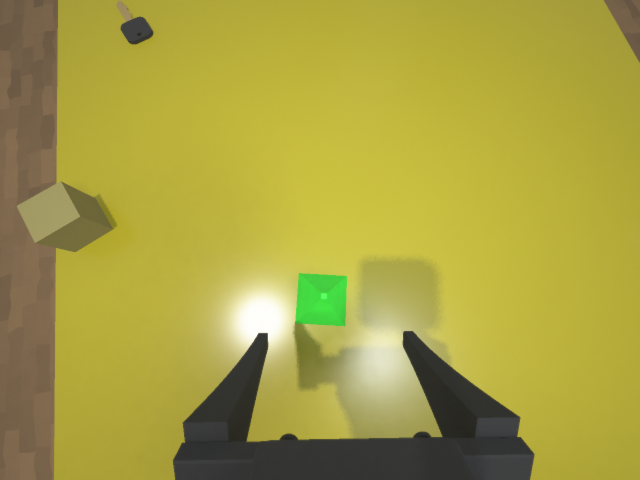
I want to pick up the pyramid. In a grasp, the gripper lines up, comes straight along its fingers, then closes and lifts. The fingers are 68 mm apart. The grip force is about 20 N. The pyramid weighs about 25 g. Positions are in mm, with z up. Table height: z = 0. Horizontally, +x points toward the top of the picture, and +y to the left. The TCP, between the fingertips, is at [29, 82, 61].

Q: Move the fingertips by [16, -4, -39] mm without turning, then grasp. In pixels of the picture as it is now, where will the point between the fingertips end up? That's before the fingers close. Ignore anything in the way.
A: [337, 307]

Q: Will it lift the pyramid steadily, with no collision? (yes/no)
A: yes
